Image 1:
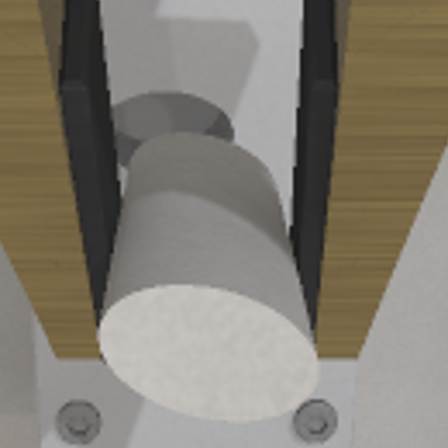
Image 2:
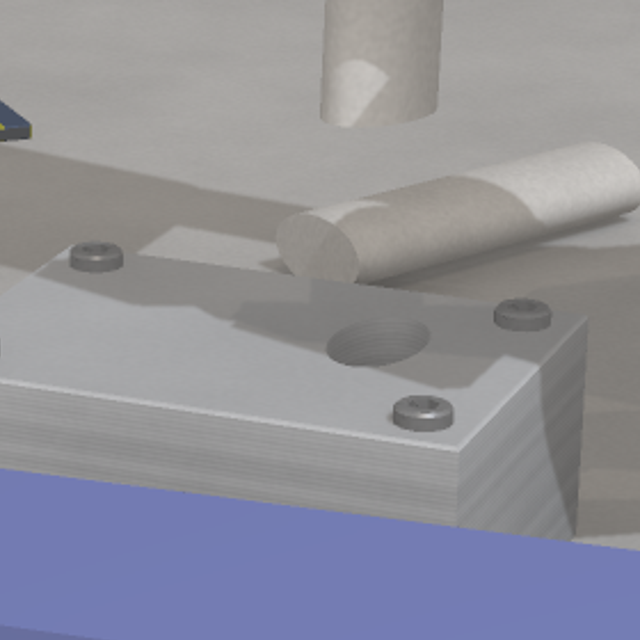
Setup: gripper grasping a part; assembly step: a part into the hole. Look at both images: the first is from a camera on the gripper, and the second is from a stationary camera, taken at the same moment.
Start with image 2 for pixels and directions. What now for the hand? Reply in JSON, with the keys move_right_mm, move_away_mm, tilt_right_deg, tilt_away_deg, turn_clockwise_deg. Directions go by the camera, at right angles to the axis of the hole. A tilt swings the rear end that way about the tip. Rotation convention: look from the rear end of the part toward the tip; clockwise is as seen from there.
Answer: {"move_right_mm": 0.7, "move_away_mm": 2.8, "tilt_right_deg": -1, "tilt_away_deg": -3, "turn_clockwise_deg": -13}
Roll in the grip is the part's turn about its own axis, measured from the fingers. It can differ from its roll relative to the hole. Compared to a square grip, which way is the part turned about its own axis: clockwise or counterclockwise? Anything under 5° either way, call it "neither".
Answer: Clockwise
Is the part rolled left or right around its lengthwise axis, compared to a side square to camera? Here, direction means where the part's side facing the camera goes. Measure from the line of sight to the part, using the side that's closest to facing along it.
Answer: Left
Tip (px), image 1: (204, 182)
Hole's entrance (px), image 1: (166, 135)
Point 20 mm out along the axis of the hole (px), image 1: (174, 173)
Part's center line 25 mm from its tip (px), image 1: (206, 250)
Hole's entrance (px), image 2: (378, 341)
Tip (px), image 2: (379, 111)
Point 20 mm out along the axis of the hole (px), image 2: (385, 152)
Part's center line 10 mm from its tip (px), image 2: (384, 11)
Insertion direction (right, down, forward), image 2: [0.00, 0.91, 0.41]
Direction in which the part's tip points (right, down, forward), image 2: [-0.02, 0.93, 0.36]
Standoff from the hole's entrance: 25 mm
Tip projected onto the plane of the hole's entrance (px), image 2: (370, 350)
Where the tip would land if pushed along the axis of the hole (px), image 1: (190, 133)
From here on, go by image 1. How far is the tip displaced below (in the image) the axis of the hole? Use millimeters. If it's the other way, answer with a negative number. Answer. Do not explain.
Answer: 0
